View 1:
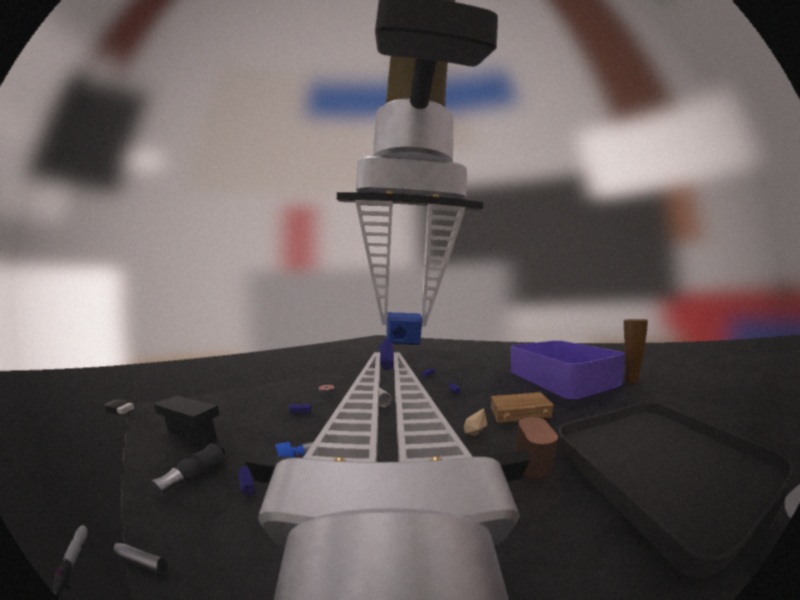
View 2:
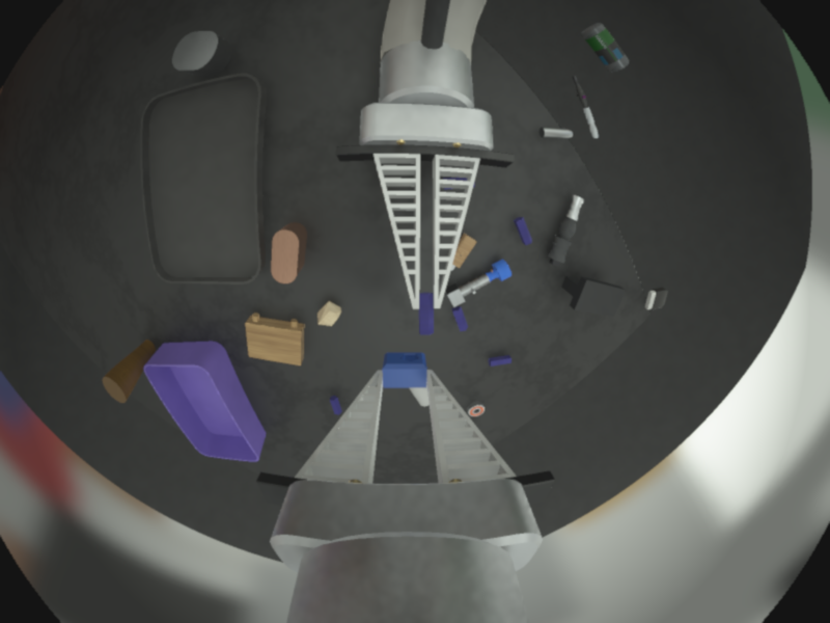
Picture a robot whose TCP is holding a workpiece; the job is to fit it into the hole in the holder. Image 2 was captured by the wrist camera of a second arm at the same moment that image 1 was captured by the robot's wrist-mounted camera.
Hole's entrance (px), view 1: (399, 333)
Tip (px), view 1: (386, 345)
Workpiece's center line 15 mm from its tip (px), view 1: (387, 355)
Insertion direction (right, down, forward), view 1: [-0.04, -0.23, 0.97]
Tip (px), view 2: (426, 333)
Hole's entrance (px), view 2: (410, 357)
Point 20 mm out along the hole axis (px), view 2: (410, 328)
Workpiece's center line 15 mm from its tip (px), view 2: (425, 310)
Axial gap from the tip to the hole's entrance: 14.8 mm
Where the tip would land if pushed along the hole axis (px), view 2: (425, 354)
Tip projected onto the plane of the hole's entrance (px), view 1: (386, 338)

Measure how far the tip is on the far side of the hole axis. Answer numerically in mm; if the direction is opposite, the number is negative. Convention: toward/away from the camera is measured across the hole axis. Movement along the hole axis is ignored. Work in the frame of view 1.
2.9

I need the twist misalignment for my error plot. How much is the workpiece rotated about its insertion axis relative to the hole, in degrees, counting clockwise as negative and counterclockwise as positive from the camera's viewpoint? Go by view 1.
20°

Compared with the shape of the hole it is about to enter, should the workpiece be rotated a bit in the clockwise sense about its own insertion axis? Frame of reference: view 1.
Yes

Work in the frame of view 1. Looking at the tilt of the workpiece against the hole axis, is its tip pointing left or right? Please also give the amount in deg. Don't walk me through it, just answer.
1 deg left

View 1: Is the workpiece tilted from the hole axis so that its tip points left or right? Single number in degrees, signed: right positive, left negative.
-1

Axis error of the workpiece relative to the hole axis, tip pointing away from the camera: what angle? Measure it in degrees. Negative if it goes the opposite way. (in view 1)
-7

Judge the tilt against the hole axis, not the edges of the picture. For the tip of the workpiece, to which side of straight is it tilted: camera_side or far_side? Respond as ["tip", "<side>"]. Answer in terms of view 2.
["tip", "camera_side"]
